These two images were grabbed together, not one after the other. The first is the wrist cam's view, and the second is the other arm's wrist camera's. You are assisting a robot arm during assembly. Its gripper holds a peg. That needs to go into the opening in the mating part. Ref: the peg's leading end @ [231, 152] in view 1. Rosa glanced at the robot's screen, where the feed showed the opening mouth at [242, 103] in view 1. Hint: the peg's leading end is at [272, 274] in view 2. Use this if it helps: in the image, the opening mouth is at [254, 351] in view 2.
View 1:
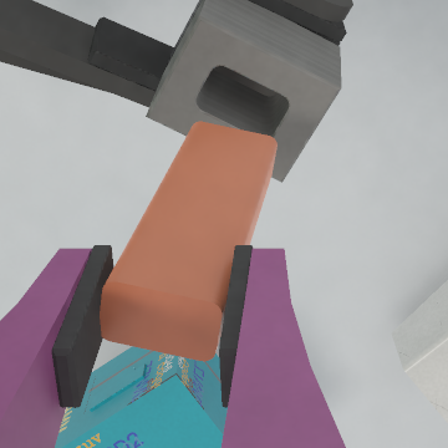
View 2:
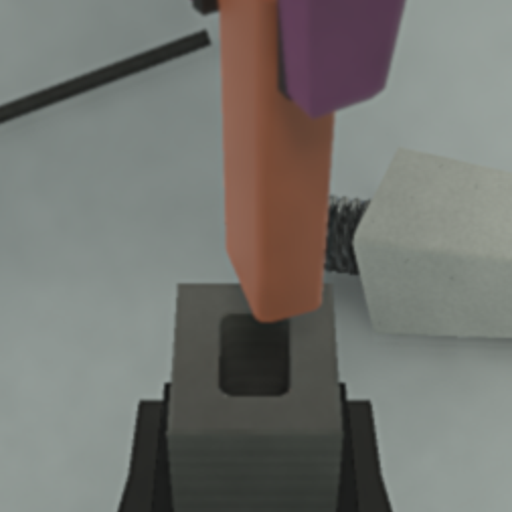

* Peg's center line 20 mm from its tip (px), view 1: [192, 244]
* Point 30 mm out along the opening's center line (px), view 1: [214, 242]
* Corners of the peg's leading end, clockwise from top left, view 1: [192, 119], [278, 137], [270, 183], [185, 166]
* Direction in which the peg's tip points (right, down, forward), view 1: [0.10, -0.37, 0.92]
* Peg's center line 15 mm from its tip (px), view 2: [275, 146]
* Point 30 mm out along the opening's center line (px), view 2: [254, 78]
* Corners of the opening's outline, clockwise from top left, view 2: [220, 311], [289, 311], [292, 394], [217, 394]
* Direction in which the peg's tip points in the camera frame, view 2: [0.00, 0.62, 0.79]
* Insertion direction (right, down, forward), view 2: [0.00, 0.69, 0.72]
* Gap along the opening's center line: 1.0 cm
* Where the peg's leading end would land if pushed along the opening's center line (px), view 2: [271, 348]
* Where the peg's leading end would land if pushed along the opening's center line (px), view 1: [239, 115]

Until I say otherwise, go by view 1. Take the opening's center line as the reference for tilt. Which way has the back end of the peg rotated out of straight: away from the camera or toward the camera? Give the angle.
Toward the camera, 2°

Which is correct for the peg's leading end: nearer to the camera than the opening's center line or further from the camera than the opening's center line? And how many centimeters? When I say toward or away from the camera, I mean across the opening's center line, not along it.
0.2 cm further

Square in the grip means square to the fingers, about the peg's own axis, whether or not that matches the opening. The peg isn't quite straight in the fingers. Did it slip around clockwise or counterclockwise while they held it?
It slipped around clockwise, 11 degrees.

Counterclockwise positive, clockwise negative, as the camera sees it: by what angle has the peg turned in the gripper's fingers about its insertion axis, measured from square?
-11°

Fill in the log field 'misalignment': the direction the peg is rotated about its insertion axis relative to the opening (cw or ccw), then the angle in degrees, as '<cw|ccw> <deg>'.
ccw 19
